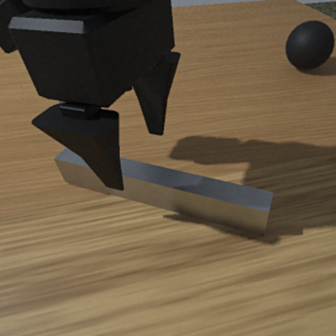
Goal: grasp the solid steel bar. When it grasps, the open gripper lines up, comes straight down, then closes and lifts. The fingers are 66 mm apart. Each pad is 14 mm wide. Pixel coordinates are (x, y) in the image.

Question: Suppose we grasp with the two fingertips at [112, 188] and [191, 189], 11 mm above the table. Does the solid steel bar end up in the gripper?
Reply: No.
